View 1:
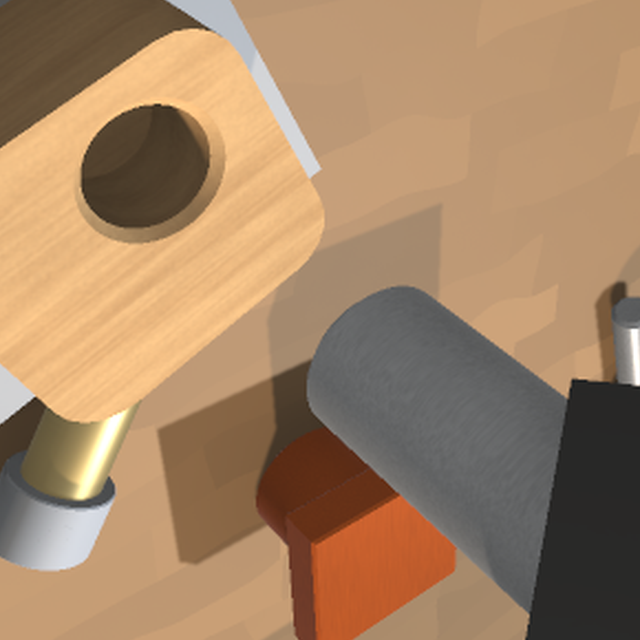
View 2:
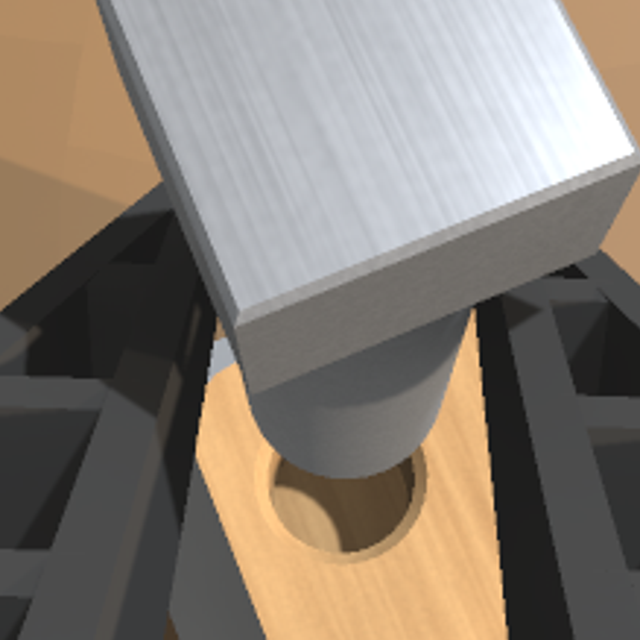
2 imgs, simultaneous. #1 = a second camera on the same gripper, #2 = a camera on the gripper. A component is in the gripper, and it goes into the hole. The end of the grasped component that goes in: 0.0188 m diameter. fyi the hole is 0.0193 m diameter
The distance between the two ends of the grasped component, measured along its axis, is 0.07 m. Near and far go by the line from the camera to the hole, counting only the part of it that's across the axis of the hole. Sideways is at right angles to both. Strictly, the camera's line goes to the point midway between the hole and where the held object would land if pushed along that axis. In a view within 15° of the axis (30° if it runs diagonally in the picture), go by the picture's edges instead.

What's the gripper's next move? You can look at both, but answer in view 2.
It's lined up and straight, so push it straight in.
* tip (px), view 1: (366, 349)
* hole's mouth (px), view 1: (153, 172)
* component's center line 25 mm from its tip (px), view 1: (510, 469)
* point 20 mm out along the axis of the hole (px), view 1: (228, 235)
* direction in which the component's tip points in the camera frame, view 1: [-0.70, -0.47, 0.53]
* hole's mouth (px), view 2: (341, 476)
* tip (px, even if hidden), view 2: (344, 384)
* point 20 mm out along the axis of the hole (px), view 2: (342, 446)
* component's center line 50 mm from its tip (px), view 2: (351, 196)
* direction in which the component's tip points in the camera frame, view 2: [-0.01, 0.33, 0.94]
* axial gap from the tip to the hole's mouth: 50 mm
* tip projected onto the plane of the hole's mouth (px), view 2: (341, 475)
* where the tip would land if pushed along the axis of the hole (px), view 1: (154, 172)
